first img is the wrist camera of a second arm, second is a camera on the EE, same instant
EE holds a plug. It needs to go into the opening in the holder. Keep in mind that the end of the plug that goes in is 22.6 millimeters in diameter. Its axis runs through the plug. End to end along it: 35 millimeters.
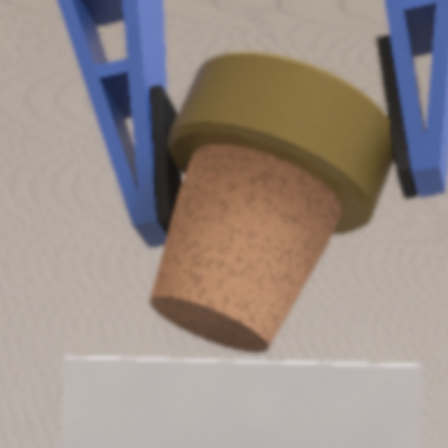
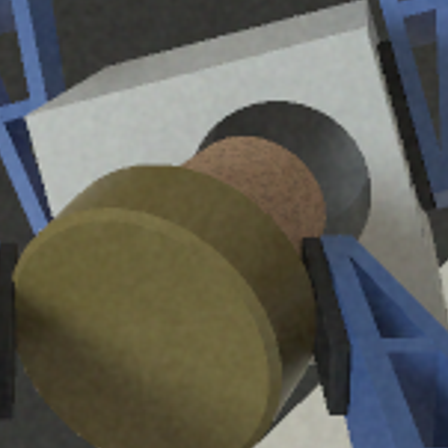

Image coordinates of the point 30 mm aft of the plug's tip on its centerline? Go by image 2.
[157, 323]
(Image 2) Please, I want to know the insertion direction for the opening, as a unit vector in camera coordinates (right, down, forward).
[0.20, -0.05, 0.98]
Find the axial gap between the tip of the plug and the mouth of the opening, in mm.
5 mm
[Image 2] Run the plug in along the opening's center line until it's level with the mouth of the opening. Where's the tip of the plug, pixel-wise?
[258, 195]
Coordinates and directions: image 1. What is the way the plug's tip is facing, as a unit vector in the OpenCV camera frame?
[-0.38, 0.89, -0.25]
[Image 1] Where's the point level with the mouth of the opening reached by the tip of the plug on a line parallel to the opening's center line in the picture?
[207, 362]
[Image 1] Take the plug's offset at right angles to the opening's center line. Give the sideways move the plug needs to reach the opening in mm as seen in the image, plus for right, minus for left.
-3 mm
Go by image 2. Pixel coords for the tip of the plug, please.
[255, 203]
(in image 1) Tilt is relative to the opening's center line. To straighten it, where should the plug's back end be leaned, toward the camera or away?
It should be leaned toward the camera.
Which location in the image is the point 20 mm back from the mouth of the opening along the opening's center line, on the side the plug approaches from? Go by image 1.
[192, 219]
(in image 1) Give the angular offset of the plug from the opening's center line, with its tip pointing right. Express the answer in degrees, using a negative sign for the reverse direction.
-20.7
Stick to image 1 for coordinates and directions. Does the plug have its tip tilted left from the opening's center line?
Yes
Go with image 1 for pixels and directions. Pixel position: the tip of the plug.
[208, 325]
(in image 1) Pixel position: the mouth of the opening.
[188, 361]
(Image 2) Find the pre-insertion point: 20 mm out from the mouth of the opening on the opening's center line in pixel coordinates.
[269, 221]
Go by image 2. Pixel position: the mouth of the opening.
[278, 191]
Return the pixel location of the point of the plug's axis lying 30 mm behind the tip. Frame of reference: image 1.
[284, 140]
